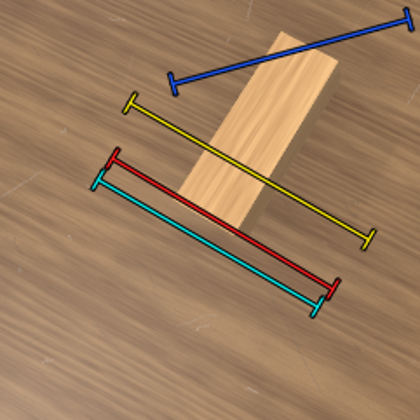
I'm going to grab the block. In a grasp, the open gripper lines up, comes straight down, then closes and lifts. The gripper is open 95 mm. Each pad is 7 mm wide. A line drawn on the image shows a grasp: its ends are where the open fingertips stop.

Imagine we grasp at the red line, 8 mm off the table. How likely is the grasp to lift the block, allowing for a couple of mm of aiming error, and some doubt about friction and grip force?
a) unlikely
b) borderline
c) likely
c
